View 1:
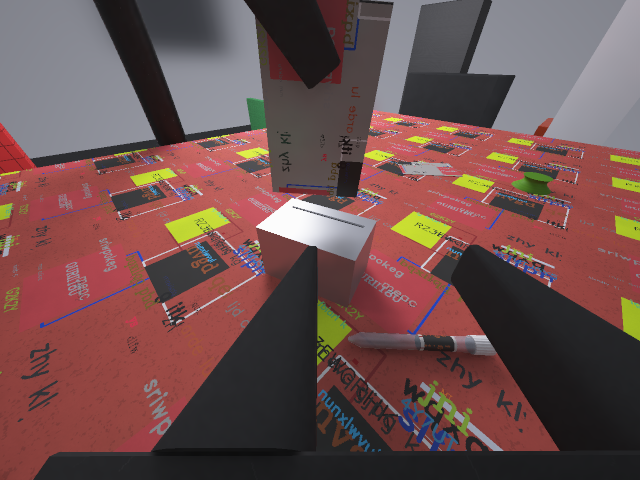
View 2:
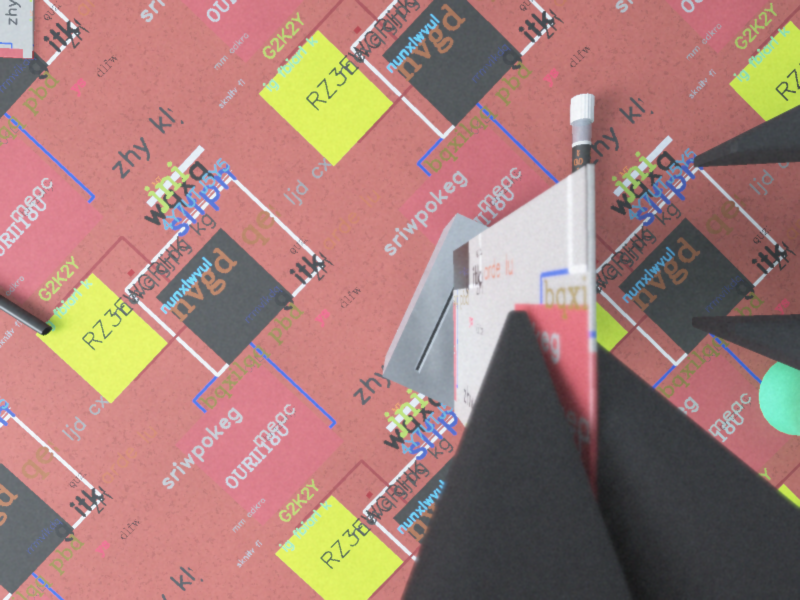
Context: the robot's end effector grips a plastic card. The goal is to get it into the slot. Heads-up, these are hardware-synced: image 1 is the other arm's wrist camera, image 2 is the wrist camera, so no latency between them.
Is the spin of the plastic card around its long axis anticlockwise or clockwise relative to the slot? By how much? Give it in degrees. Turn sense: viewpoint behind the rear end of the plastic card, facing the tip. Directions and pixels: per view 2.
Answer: 24.9° anticlockwise
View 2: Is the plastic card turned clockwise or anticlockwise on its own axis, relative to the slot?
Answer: anticlockwise
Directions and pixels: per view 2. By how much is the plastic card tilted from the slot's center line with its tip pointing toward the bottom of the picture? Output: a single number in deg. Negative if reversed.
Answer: 2.4
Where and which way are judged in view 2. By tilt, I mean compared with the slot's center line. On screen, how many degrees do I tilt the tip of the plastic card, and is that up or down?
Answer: 2.4°, up
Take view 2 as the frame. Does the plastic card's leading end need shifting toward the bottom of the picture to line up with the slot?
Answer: no
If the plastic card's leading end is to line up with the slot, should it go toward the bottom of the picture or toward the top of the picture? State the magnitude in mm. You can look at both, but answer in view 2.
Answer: 7.9 mm up
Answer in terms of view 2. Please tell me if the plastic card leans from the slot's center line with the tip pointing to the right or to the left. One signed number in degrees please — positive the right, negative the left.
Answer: -3.2
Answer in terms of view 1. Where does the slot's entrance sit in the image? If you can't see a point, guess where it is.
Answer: (326, 216)
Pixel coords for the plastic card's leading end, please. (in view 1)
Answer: (314, 194)
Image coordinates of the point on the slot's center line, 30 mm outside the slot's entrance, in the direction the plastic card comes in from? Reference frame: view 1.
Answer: (327, 174)
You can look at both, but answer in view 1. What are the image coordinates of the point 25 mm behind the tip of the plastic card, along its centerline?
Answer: (316, 156)
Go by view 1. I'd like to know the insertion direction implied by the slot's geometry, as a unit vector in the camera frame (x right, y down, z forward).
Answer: [-0.02, 0.78, 0.63]
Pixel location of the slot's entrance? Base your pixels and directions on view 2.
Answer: (446, 305)
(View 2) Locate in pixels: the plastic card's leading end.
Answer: (455, 331)
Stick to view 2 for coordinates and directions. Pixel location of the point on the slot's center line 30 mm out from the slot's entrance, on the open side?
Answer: (459, 310)
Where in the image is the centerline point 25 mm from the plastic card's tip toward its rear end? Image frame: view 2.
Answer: (473, 338)
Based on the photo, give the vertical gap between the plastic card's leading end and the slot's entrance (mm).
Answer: 16.7
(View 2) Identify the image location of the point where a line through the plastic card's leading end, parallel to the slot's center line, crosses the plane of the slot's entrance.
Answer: (448, 326)
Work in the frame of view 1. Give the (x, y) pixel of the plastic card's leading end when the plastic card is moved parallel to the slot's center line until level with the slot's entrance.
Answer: (314, 216)
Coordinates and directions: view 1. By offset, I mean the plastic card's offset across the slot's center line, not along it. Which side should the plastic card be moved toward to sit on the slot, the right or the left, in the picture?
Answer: right
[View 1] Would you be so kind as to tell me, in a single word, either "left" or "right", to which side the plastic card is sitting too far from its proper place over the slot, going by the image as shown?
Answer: left
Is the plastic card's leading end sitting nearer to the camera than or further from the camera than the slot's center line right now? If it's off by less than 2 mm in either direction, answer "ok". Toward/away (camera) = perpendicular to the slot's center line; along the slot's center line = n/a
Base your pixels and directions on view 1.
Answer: ok
